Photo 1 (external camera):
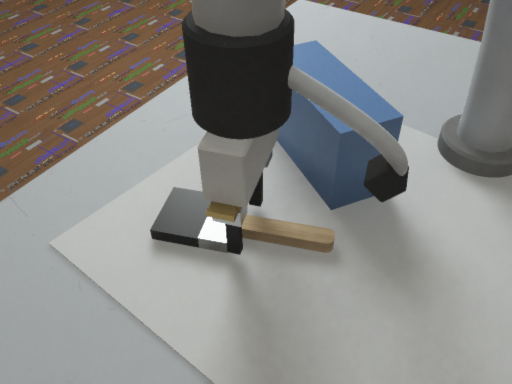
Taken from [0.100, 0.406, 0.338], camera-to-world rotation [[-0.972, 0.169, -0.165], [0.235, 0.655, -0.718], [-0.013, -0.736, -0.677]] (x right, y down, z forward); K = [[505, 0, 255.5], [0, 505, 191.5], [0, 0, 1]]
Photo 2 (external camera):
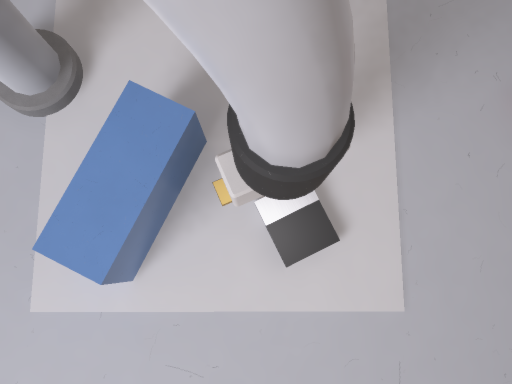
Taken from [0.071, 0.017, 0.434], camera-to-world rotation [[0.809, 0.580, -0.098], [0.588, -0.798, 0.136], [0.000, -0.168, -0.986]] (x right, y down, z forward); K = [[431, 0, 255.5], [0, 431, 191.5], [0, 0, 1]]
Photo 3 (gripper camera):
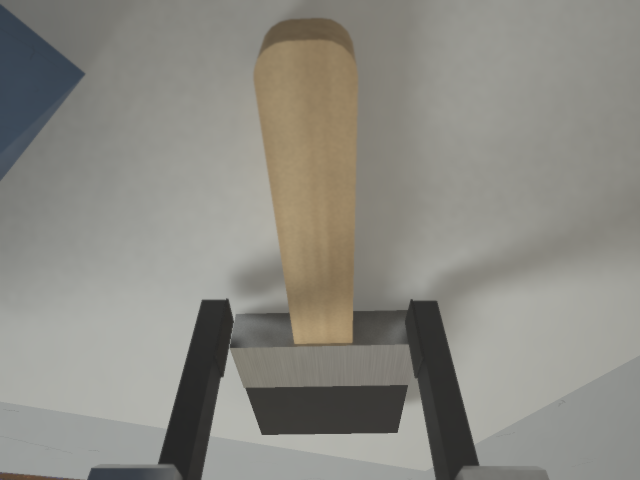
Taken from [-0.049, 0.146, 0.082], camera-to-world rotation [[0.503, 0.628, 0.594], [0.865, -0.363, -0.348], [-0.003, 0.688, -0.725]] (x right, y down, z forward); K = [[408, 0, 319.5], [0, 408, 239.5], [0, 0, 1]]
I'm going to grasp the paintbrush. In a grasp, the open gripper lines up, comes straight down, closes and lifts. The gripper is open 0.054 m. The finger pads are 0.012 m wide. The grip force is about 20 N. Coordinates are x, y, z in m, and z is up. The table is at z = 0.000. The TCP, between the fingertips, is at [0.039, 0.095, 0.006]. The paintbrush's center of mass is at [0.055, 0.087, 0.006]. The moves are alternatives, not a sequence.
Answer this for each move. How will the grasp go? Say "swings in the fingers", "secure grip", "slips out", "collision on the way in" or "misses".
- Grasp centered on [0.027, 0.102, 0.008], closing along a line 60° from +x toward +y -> secure grip
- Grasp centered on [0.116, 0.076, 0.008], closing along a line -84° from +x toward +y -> slips out
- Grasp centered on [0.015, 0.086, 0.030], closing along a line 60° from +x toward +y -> misses
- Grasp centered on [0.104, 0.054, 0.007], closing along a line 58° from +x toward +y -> collision on the way in
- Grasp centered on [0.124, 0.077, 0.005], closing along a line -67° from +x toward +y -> slips out
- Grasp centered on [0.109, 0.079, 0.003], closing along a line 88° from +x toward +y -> collision on the way in
